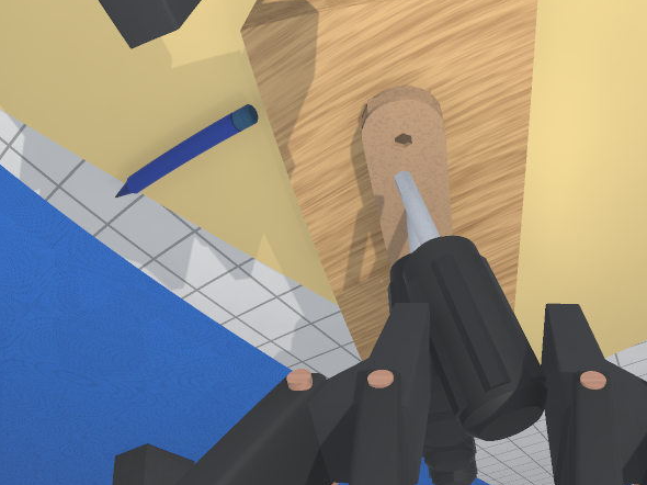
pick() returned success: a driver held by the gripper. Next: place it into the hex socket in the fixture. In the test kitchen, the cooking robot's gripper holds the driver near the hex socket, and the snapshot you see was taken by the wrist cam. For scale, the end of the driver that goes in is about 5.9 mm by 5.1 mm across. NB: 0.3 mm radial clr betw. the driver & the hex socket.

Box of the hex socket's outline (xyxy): [394, 133, 412, 148]
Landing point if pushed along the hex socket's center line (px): [399, 146]
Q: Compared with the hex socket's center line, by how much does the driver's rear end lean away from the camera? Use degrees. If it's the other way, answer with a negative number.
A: -1
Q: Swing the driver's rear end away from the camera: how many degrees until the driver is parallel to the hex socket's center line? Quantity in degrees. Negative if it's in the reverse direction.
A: 1
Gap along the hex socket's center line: 17 mm
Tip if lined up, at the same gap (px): [406, 171]
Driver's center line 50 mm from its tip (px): [454, 295]
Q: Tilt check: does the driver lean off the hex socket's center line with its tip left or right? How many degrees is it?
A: Left, 12°
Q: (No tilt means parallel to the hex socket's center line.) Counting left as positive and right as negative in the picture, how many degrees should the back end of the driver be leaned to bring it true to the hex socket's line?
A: 12°
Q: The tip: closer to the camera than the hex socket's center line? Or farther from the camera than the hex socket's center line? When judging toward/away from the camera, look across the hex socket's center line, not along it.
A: Farther
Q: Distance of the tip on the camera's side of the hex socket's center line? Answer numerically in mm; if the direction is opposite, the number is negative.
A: -2
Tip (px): [402, 177]
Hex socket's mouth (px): [403, 140]
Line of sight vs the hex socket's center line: 36°
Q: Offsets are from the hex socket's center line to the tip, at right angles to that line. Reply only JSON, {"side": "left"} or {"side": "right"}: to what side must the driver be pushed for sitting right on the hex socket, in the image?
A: {"side": "right"}
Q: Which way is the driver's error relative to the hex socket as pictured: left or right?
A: Left
